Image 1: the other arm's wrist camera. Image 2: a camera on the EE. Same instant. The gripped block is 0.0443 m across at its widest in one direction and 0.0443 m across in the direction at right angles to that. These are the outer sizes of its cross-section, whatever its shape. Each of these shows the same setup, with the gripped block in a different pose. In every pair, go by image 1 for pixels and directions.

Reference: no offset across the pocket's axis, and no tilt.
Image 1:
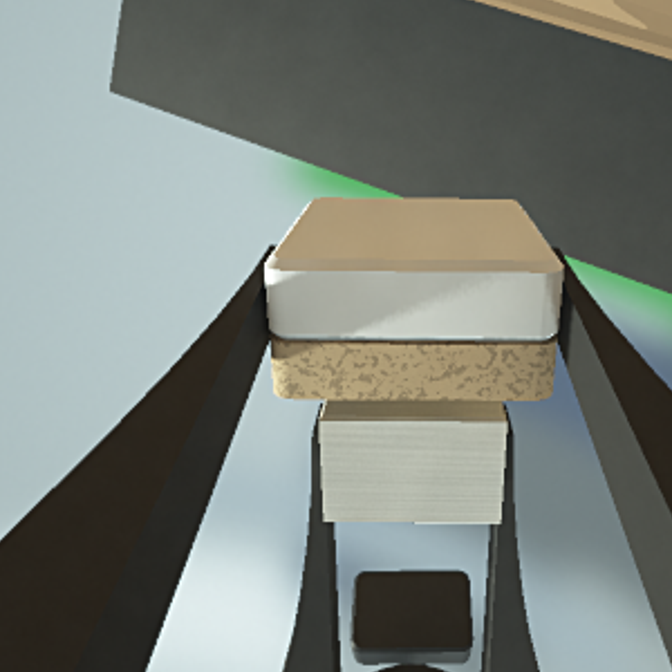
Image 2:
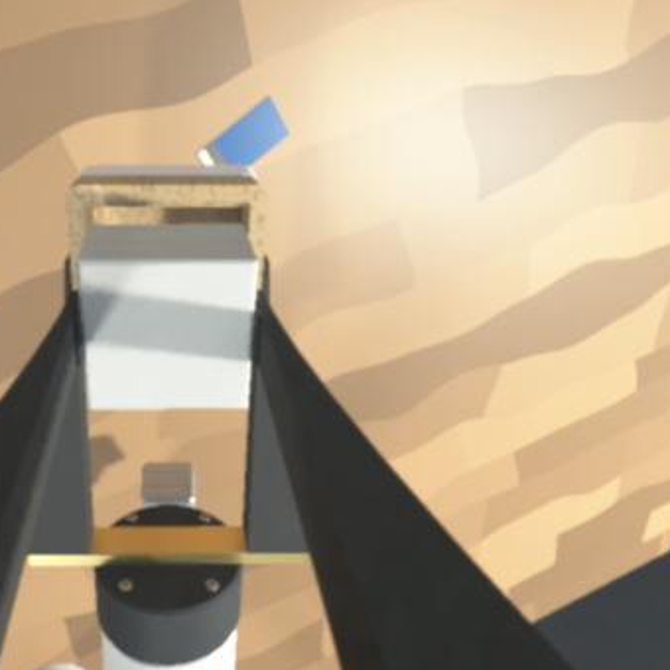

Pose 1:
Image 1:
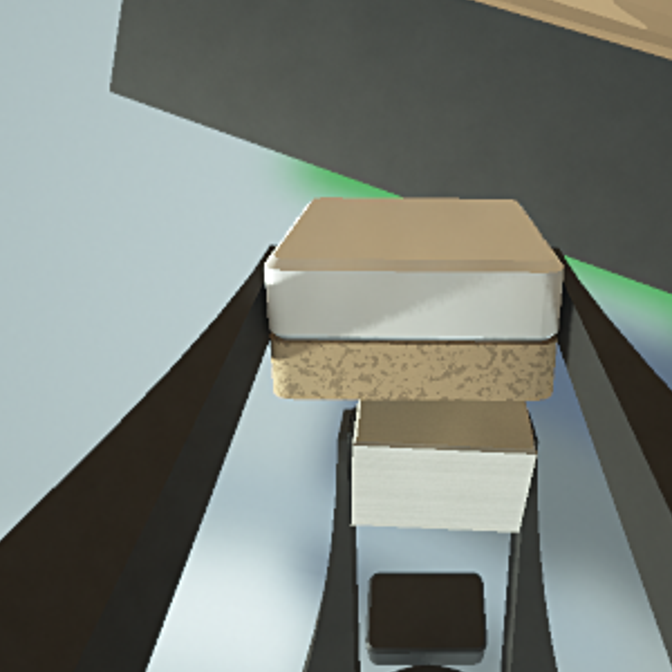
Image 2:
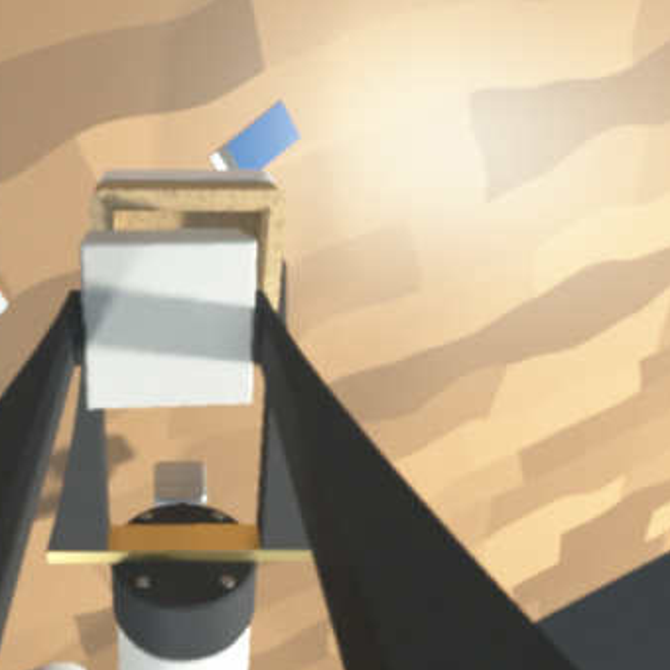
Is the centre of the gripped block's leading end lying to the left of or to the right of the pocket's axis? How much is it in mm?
8 mm right

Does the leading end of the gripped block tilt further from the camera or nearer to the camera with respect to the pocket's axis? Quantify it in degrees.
12° nearer

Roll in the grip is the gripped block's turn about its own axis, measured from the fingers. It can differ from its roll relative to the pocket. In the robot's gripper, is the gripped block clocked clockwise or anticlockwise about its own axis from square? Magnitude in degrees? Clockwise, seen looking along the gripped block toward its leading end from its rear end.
0°

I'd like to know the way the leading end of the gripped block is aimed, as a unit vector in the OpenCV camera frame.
[0.07, -0.86, -0.51]

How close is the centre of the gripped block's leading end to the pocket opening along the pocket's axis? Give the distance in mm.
14 mm

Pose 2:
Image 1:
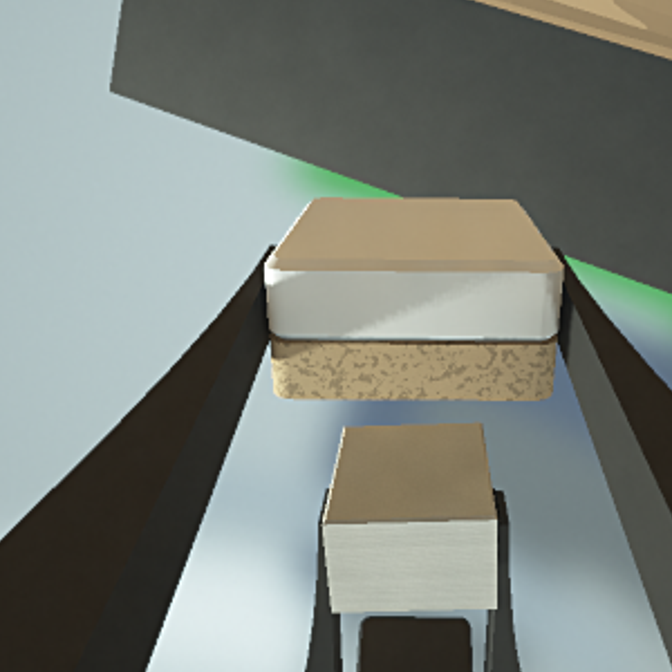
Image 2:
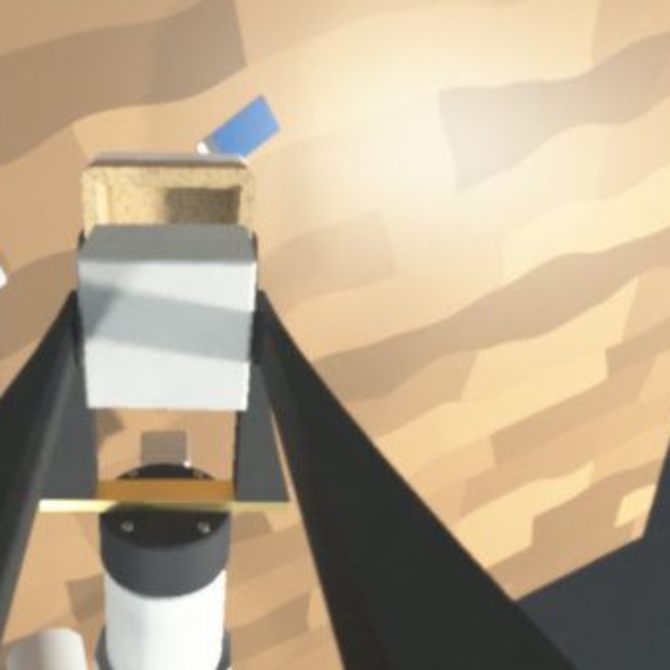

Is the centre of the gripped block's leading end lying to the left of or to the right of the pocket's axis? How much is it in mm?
1 mm left

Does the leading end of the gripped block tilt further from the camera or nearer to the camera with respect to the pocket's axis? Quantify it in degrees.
0°

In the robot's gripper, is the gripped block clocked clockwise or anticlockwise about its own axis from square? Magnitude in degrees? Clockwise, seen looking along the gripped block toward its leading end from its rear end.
0°

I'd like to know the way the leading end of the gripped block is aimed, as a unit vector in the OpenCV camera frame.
[-0.04, -0.94, -0.33]

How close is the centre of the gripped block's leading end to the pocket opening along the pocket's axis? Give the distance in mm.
40 mm

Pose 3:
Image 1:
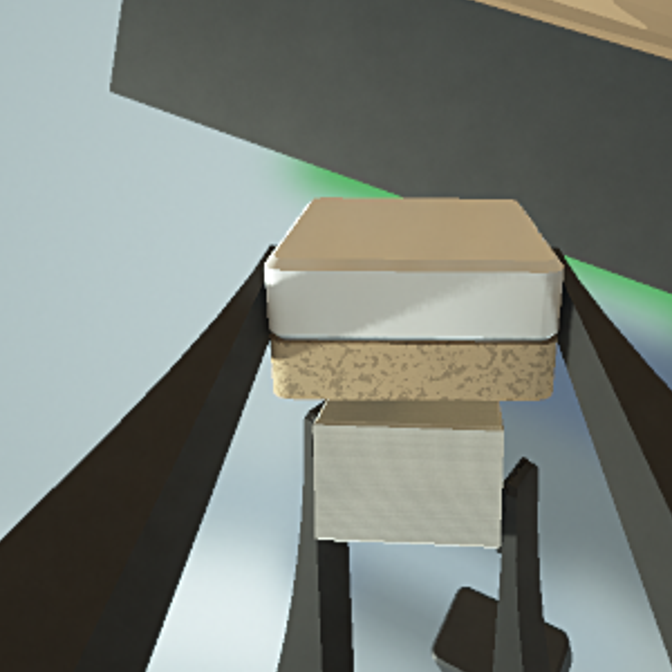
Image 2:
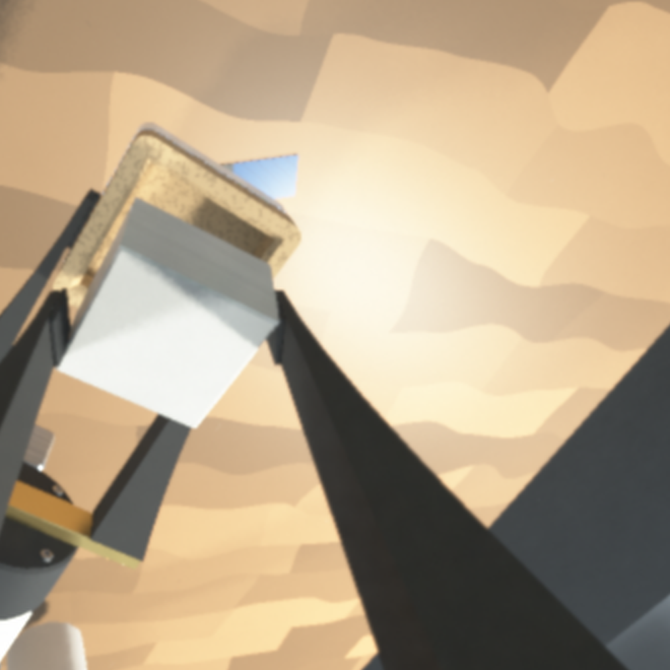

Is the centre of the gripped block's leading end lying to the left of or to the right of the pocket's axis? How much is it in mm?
0 mm

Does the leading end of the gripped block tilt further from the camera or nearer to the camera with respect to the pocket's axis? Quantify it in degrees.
9° further

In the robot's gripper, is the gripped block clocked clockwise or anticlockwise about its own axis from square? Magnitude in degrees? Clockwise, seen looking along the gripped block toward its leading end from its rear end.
27° clockwise

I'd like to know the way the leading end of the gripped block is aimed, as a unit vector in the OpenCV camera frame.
[0.01, -0.99, -0.17]

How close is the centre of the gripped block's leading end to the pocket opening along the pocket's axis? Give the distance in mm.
14 mm

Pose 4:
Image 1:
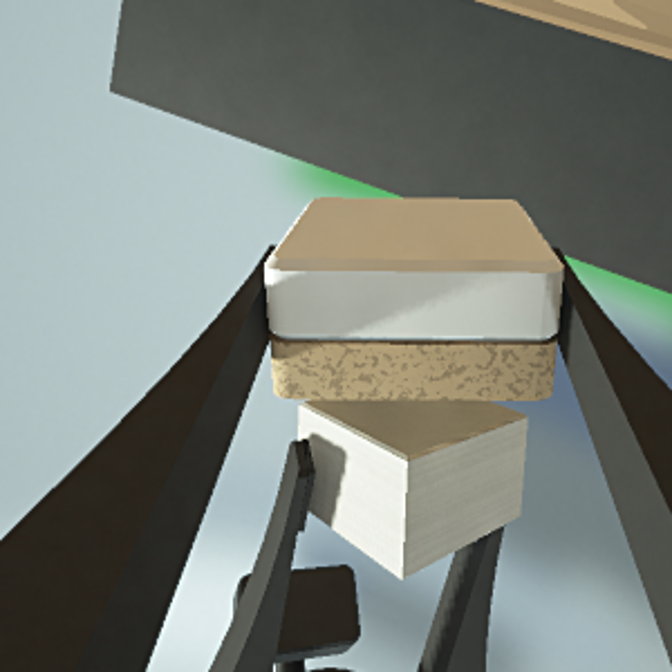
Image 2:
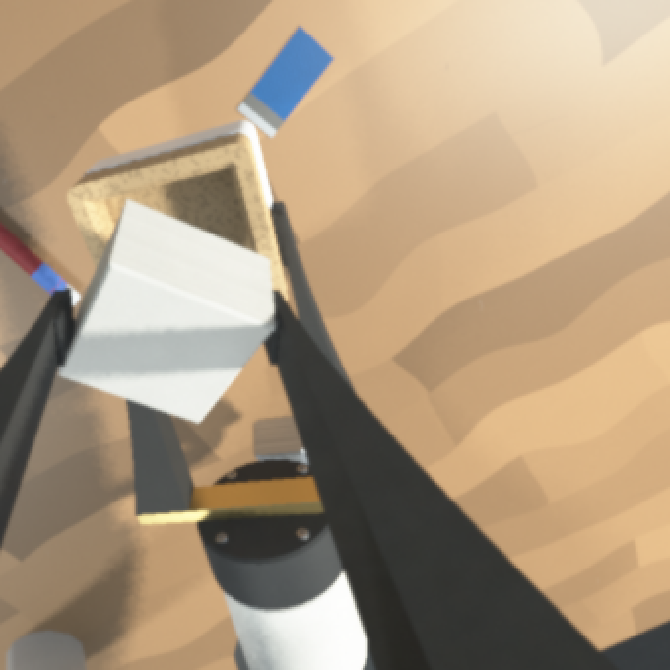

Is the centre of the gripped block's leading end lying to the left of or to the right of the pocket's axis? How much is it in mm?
0 mm

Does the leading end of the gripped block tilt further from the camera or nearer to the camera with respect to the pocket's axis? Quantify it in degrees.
10° further

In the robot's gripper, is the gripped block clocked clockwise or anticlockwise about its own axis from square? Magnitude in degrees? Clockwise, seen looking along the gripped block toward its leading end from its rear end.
24° clockwise

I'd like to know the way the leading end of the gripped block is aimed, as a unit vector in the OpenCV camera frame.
[0.05, -0.99, -0.16]

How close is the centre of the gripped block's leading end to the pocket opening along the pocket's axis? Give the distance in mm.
21 mm
